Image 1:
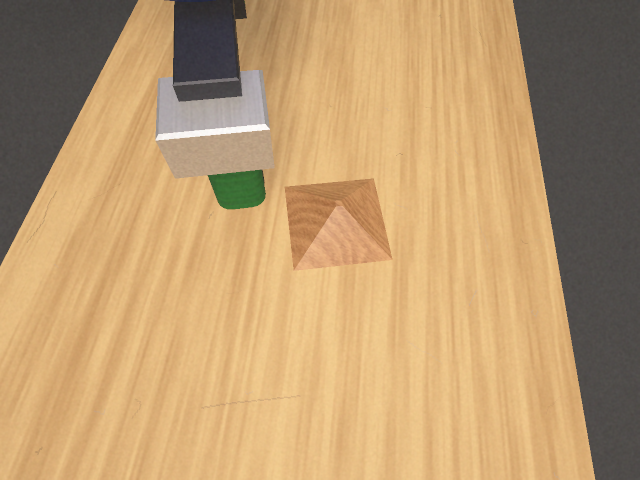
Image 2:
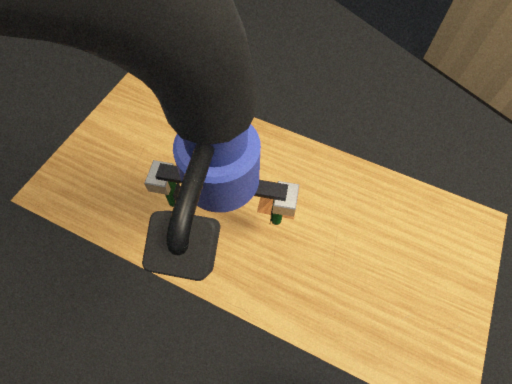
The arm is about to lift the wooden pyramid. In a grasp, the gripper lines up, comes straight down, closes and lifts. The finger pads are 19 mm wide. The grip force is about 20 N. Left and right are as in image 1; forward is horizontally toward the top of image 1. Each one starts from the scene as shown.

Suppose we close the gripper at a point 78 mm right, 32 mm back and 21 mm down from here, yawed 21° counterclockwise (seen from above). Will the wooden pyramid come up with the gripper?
No.

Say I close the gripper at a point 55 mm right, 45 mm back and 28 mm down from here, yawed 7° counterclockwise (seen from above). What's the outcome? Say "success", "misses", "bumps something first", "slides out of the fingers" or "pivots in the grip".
slides out of the fingers
